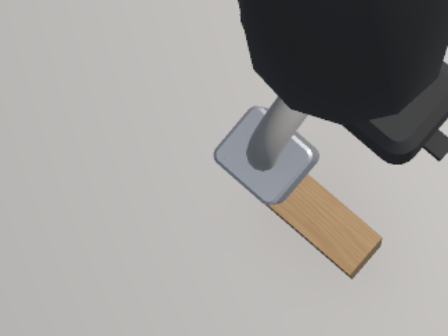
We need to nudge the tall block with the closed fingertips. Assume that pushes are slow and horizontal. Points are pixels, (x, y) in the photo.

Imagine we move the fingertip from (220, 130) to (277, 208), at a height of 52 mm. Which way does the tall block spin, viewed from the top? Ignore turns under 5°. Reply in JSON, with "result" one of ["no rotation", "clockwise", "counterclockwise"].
{"result": "counterclockwise"}
